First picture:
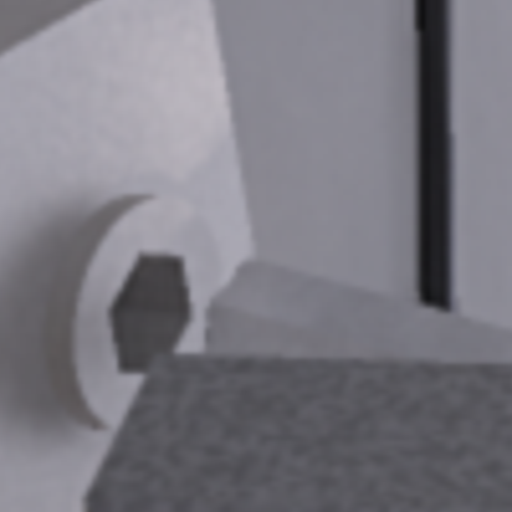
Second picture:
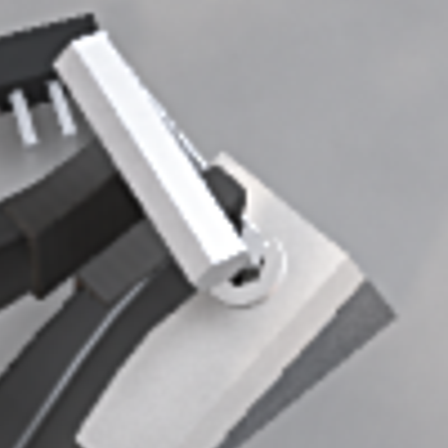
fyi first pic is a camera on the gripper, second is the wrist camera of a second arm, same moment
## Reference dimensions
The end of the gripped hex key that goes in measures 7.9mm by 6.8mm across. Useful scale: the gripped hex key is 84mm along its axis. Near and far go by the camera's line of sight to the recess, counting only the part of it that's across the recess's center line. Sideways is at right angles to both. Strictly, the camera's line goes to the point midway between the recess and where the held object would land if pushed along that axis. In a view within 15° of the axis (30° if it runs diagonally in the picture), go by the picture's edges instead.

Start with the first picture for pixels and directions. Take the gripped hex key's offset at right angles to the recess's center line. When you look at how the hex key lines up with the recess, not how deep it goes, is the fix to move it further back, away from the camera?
No

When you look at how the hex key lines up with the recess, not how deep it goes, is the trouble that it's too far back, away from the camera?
Yes

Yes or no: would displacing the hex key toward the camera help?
Yes

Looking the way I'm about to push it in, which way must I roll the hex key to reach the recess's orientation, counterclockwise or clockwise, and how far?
Counterclockwise, 14°.

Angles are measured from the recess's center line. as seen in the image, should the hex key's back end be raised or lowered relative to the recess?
it should be raised.

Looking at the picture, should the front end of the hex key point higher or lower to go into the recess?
lower

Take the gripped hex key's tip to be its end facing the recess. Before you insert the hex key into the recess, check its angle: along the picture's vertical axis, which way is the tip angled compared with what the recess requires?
Up

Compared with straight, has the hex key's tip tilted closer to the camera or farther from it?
Closer to the camera.

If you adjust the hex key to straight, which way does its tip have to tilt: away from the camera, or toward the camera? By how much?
Away from the camera, 5 degrees
